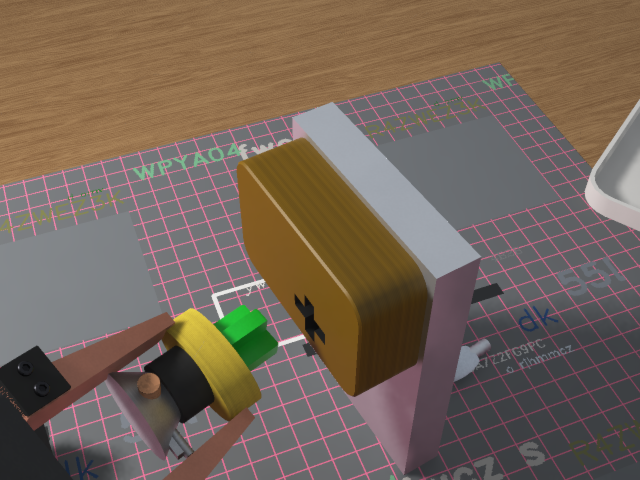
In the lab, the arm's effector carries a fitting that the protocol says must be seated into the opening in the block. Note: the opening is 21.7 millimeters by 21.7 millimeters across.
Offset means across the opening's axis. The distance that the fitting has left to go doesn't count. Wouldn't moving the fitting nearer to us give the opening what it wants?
Yes
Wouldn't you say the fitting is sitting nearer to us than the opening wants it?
No
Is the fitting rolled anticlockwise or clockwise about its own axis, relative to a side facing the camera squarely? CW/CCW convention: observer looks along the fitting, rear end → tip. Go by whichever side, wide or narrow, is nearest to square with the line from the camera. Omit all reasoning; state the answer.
anticlockwise
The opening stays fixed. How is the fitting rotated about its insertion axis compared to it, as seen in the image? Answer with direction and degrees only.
clockwise 9.7 degrees
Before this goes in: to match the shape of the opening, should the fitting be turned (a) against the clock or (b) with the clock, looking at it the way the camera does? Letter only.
a
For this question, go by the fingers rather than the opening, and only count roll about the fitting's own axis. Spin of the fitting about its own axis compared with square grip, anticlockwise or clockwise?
anticlockwise
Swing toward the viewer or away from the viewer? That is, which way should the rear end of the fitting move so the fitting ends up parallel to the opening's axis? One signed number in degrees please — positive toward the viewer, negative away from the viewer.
-5.1
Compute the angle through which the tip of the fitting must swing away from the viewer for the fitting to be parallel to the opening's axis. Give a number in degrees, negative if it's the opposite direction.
-5.1
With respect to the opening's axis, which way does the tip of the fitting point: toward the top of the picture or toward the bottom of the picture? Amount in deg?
up, 8.8°
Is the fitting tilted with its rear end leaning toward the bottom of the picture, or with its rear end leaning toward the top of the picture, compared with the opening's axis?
down
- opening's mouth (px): [309, 318]
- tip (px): [260, 327]
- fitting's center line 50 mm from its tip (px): [148, 405]
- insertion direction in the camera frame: [0.86, -0.38, 0.34]
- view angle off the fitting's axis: 71.0°
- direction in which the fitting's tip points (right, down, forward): [0.75, -0.50, 0.43]
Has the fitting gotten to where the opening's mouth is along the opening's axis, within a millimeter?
no
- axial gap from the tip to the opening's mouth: 14.9 mm
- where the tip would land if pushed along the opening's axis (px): [295, 311]
